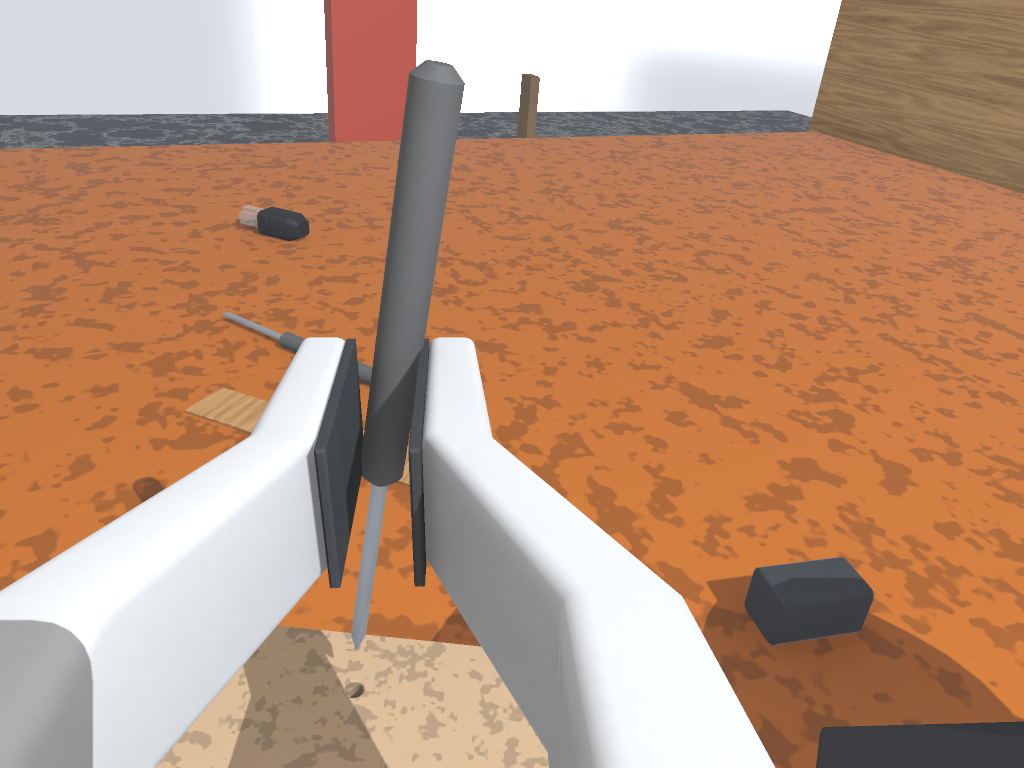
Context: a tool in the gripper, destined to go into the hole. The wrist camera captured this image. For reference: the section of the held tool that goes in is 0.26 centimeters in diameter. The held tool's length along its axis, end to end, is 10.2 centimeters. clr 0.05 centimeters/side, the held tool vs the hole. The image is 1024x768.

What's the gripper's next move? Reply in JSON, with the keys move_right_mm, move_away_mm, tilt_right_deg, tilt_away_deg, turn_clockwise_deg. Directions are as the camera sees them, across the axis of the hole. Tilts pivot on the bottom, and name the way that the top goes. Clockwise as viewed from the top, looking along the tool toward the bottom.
{"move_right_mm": -0.7, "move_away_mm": -1.3, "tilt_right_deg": -7, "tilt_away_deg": 1, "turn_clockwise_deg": 0}
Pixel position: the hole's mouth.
[353, 689]
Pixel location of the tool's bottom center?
[356, 649]
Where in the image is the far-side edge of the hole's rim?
[353, 681]
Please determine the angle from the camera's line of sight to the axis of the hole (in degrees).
40
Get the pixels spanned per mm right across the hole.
5.5
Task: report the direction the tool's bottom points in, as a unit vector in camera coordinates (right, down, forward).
[-0.19, 0.86, 0.47]
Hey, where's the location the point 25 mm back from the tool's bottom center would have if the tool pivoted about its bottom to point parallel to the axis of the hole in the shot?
[353, 544]
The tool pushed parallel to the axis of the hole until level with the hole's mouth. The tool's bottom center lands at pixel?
[357, 682]
